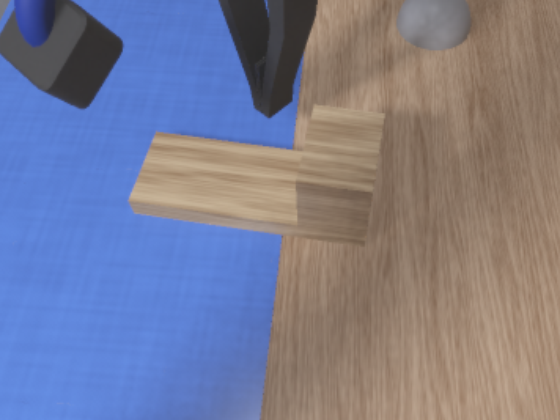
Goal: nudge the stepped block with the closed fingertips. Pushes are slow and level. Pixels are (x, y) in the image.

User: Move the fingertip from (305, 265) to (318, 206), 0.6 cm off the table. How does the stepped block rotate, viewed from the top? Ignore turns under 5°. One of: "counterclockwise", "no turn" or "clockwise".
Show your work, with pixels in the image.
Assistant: In the image, it goes mostly up.
The center of mass is at (294, 179). Projected to the push's height, it's at (295, 193).
The push's line passes right of the center of mass.
Pushing up, right of the center of mass, turns it counterclockwise.
Answer: counterclockwise
